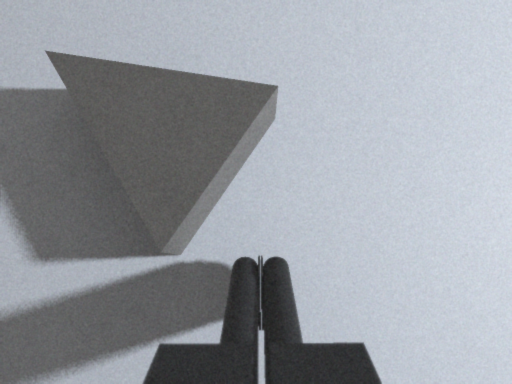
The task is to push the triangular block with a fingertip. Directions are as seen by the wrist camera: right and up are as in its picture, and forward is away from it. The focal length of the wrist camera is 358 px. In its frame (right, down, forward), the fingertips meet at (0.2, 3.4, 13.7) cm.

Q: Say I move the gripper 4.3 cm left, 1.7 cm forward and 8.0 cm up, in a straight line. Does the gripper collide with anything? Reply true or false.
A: true

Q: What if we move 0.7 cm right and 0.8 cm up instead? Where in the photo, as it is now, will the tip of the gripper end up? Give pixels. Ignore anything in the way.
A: (278, 261)

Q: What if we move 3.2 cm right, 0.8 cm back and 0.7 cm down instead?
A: (351, 306)

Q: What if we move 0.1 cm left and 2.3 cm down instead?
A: (258, 340)

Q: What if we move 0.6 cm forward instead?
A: (259, 278)
